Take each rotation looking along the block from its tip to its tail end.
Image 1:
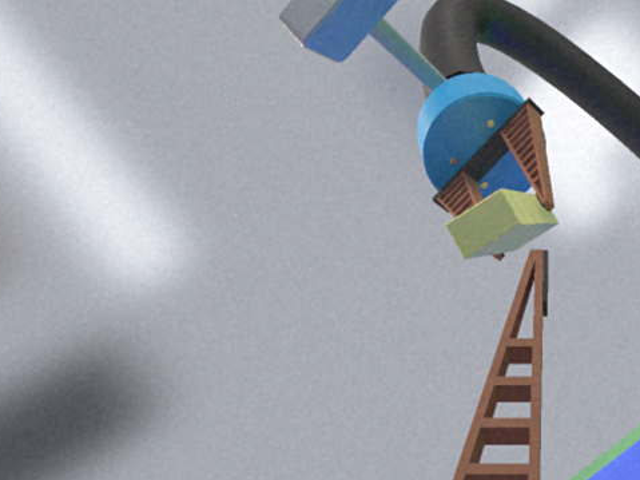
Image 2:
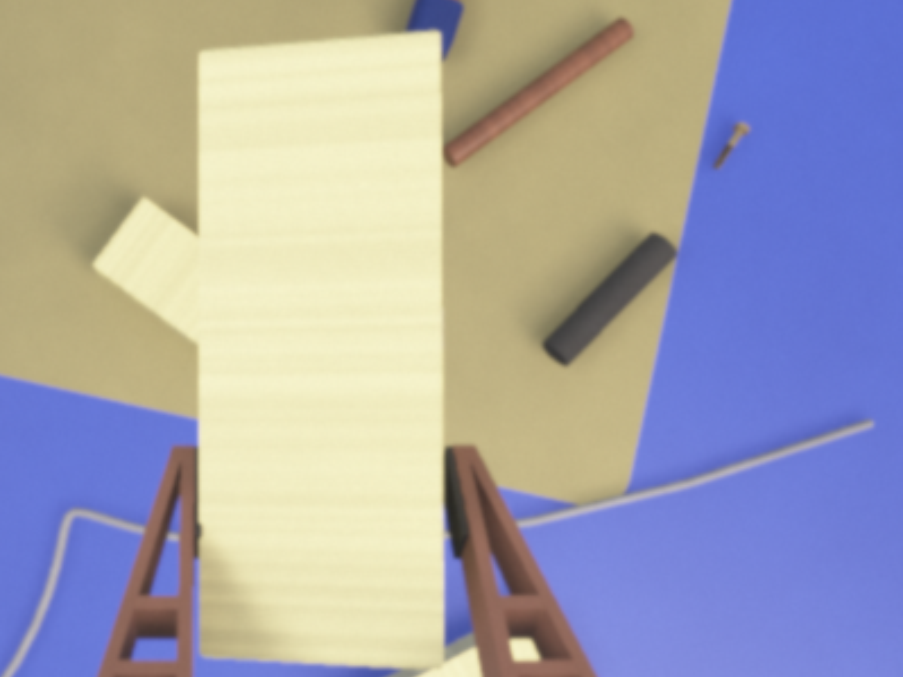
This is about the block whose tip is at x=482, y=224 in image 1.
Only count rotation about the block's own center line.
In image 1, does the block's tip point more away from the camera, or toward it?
toward

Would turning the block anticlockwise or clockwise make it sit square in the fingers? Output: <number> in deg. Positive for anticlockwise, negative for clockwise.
13

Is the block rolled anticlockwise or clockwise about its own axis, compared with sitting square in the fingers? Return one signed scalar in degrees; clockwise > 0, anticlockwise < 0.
13
